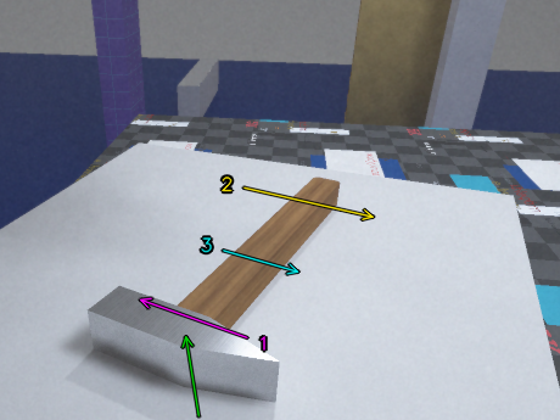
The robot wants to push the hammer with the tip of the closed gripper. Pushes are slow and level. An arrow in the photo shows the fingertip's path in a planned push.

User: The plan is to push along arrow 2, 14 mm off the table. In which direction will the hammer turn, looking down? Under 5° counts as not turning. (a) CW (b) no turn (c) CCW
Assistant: a
